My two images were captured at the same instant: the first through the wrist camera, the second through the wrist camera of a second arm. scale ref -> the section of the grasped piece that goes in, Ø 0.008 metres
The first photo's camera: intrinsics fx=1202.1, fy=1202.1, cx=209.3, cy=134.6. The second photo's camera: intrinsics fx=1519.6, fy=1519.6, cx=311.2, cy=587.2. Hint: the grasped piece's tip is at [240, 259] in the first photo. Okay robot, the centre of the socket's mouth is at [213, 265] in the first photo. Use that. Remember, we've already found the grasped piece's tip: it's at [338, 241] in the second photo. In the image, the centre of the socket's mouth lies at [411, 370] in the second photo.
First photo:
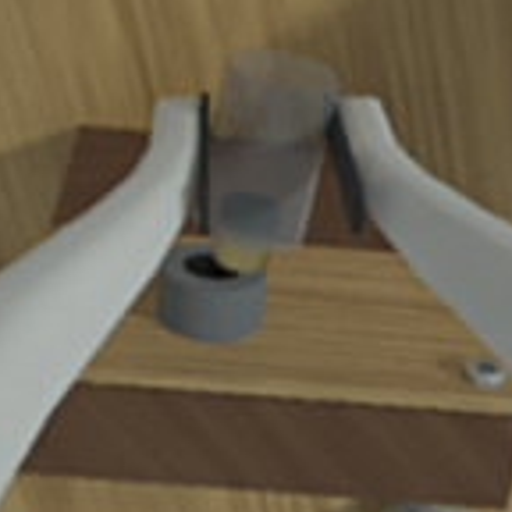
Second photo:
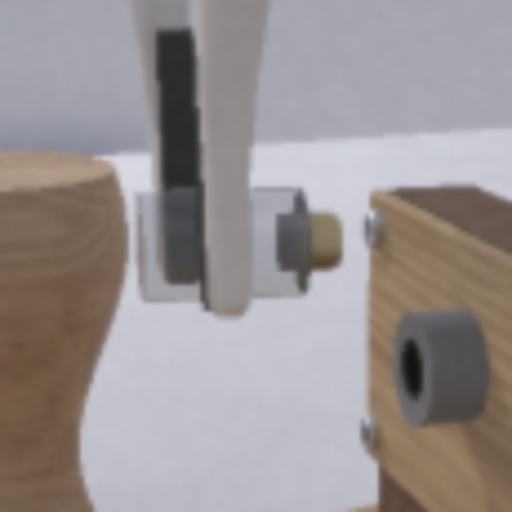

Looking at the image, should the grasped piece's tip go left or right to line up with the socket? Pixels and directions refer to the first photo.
Left
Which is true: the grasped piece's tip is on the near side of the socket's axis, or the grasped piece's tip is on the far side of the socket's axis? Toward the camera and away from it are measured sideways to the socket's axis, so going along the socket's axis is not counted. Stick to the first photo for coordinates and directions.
Near side
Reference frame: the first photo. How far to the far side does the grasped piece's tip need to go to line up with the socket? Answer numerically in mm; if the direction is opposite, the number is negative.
18.4
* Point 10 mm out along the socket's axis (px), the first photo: [219, 205]
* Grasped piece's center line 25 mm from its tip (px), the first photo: [278, 85]
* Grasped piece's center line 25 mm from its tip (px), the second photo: [157, 246]
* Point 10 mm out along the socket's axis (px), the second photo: [345, 375]
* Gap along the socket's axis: 10.4 mm
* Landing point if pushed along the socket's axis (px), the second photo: [409, 236]
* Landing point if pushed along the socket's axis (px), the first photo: [232, 328]
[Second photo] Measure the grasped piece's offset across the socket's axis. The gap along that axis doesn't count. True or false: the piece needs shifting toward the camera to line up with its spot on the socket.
False
